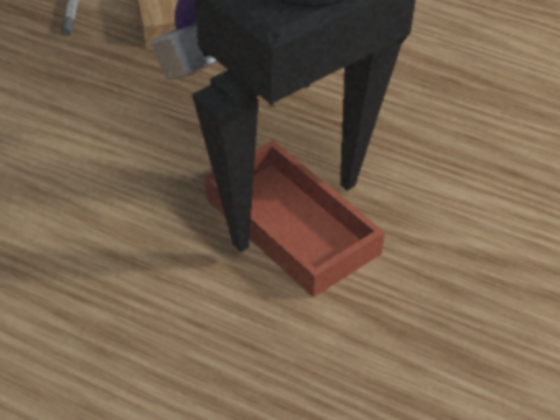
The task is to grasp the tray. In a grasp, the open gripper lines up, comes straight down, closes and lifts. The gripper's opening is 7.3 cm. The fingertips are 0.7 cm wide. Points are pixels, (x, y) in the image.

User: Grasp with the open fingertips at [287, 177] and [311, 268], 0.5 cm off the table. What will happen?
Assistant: A finger hits the tray on the way in.
